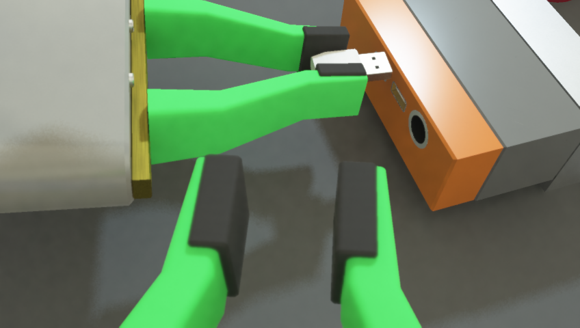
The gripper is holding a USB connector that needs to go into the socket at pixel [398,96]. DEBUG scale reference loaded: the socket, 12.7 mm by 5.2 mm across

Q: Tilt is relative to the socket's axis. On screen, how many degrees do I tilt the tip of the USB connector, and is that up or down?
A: 6°, up

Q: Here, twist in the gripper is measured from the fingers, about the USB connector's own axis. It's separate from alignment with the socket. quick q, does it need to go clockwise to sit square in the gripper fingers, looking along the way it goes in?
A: no

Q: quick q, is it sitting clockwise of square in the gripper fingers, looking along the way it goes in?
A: yes

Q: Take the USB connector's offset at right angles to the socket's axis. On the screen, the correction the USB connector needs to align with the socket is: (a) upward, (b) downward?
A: (b) downward

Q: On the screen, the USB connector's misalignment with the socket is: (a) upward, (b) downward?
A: (a) upward

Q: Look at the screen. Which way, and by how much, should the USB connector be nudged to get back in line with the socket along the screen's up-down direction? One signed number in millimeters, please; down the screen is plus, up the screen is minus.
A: +13.7 mm

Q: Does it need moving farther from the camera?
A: Yes.

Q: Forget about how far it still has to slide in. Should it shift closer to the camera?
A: No

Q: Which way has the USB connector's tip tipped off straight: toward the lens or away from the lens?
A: Toward the lens, by 6°.

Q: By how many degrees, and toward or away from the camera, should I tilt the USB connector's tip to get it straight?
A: 6 degrees, away from the camera.

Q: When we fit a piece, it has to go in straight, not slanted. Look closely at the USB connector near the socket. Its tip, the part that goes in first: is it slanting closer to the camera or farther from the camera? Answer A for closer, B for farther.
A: A
